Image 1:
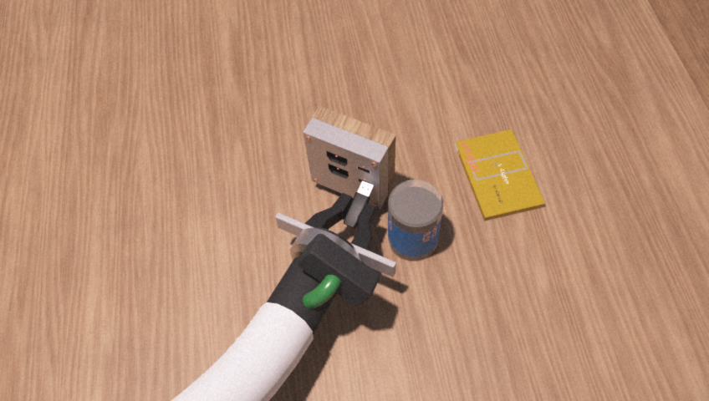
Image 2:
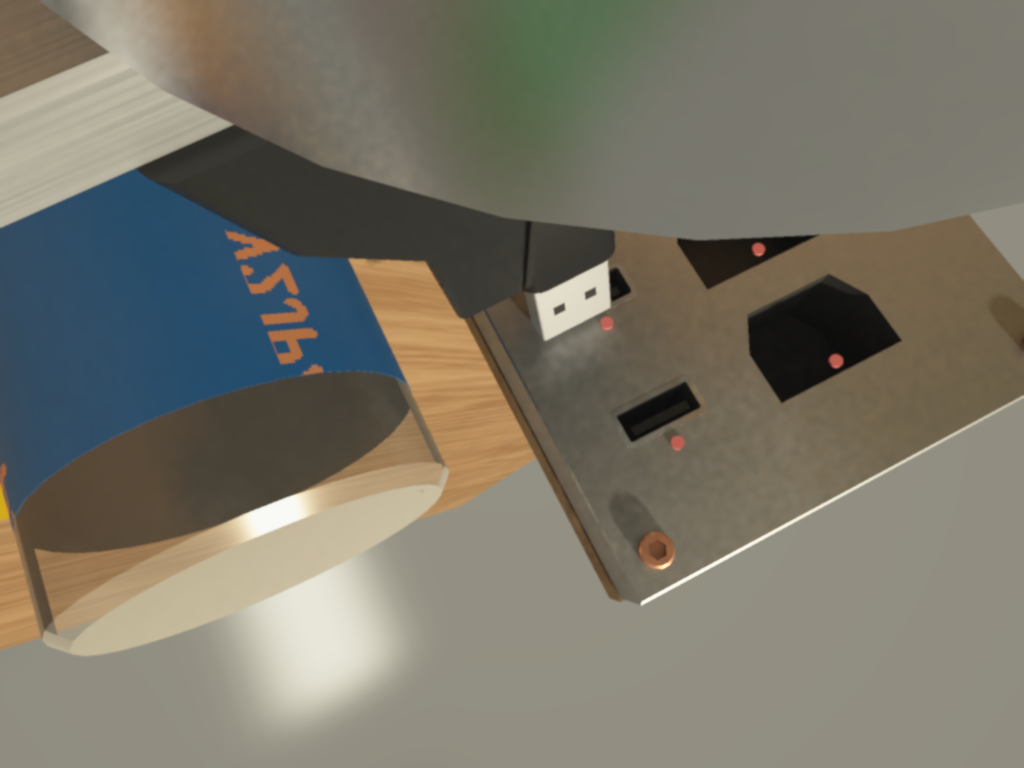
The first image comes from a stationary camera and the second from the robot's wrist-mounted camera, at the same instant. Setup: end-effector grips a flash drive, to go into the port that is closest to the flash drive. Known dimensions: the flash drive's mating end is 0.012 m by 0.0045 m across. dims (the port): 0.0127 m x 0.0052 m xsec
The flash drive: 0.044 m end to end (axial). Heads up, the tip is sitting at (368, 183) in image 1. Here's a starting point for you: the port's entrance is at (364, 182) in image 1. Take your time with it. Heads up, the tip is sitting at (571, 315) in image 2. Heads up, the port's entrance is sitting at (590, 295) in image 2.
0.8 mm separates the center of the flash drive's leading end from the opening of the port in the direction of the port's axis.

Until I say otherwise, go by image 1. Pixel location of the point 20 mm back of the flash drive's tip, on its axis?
(359, 202)
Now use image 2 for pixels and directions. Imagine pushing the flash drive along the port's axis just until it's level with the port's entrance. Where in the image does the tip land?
(570, 317)
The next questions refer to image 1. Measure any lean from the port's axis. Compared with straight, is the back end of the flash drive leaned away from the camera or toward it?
Away from the camera
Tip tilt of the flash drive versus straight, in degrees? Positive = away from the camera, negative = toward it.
-18°
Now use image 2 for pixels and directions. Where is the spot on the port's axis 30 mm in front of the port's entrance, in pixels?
(615, 185)
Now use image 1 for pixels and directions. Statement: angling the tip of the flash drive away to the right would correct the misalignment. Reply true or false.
true
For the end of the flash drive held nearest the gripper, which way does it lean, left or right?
right
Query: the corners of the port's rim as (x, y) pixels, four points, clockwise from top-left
(358, 178), (370, 183), (370, 186), (358, 181)
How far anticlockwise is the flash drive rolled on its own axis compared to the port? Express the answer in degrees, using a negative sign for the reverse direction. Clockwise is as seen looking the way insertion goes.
1
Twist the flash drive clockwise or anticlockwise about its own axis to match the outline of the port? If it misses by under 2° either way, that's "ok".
ok
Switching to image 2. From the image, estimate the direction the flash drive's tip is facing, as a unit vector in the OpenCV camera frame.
[0.18, 0.54, 0.82]
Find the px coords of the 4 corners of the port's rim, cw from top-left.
(547, 299), (616, 266), (632, 292), (562, 326)
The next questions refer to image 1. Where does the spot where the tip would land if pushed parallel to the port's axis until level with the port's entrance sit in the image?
(368, 182)
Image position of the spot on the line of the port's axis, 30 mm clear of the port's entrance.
(350, 206)
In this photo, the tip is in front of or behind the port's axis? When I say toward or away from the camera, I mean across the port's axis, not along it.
in front
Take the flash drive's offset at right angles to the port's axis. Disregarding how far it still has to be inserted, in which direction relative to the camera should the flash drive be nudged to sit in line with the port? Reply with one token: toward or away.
away
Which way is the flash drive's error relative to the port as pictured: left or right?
Right
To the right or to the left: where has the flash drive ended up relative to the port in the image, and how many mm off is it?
To the right, 4 mm
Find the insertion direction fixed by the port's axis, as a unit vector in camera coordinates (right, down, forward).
[0.45, -0.78, 0.43]
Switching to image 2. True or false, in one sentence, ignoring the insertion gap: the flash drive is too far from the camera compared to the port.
False, it is not too far from the camera.
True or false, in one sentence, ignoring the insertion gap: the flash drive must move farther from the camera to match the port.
True, it must move farther from the camera.
